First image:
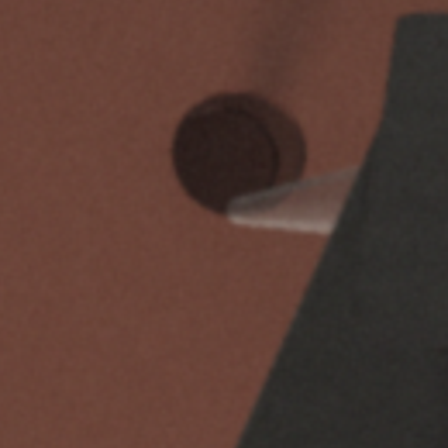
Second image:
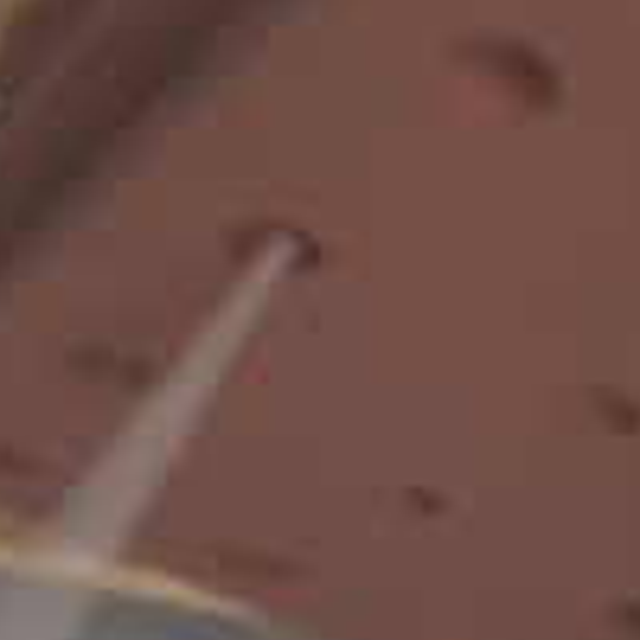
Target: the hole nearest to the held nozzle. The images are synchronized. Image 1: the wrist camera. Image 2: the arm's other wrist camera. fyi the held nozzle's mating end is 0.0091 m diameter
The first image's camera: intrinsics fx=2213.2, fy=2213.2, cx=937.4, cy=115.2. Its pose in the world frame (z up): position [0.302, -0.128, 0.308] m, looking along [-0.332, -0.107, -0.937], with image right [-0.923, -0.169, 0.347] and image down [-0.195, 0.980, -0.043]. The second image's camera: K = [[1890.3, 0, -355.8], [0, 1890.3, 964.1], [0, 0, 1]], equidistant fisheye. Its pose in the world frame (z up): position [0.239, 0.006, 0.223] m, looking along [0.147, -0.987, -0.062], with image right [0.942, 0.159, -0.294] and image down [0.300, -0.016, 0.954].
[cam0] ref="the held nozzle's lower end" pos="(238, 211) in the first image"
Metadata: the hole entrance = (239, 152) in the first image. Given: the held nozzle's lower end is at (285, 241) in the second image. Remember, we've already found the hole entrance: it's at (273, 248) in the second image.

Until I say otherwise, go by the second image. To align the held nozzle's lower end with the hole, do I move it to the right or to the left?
Left
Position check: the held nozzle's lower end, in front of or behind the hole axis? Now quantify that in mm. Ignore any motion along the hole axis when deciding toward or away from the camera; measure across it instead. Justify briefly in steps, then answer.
Leading end at (285, 241), hole at (273, 248)
Gap along the axis ≈ 1.4 mm
Pushed straight in, it lands at (288, 227)
Its miss has a component of 23.5 px toward the viewer
Scale that way ≈ 5.56 px/mm
Offset = 23.5 / 5.56 = 4.2 mm
So: 4.2 mm in front
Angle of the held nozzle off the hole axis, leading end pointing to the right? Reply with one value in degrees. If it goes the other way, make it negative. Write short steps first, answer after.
Leading end at (285, 241)
30 mm back along its center line: (107, 502)
If it were straight, that would be at (214, 552)
The difference has a component of 115.1 px to the left
At about 12.27 px/mm, that's 115.1 / 12.27 = 9.4 mm
Its tail end leans asin(9.4 / 30) = 18° that way, so its leading end points to the right
So: 18
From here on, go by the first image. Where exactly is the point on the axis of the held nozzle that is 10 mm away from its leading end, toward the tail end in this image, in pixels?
(293, 206)
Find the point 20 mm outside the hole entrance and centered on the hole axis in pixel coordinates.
(255, 144)
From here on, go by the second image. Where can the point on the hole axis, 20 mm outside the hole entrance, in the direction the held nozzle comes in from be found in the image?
(228, 445)
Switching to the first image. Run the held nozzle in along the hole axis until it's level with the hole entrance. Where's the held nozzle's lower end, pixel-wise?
(237, 211)
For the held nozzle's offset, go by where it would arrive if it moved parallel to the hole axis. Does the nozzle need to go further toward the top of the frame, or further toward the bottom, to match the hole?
Further toward the top
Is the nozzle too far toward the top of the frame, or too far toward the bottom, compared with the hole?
Too far toward the bottom
